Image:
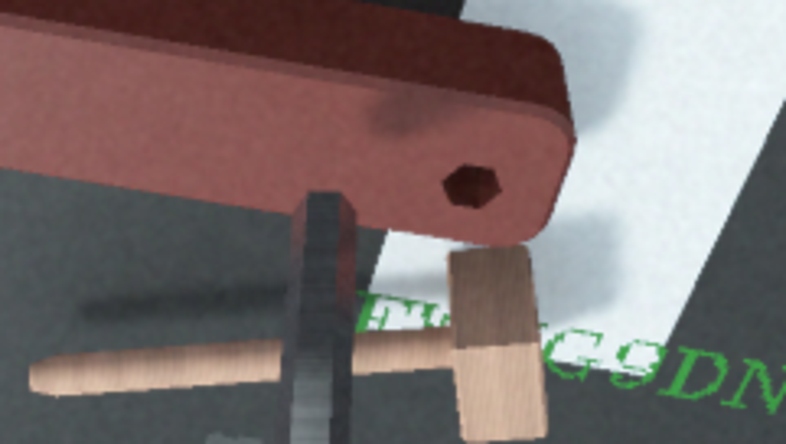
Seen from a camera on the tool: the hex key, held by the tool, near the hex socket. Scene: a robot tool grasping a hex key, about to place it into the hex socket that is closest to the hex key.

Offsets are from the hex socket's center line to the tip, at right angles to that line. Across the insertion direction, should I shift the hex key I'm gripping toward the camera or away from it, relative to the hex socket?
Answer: I should shift it away from the camera.
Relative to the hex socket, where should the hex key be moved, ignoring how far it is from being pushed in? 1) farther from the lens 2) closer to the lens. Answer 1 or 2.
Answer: 1
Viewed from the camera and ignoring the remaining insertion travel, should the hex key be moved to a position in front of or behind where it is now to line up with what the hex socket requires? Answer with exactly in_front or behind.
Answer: behind
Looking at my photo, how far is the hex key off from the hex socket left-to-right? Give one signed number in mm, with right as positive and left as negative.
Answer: -15.3 mm
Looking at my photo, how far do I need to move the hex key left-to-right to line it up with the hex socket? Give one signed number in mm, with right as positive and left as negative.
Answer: +15.3 mm
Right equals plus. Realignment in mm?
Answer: 15.3 mm
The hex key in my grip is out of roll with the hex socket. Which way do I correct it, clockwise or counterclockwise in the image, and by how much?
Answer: Clockwise, by 13.2°.
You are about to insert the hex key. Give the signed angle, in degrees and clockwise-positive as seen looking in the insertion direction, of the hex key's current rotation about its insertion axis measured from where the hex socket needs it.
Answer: -13.2°
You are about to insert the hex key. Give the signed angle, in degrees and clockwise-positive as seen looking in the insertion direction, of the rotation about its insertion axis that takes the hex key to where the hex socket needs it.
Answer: +13.2°
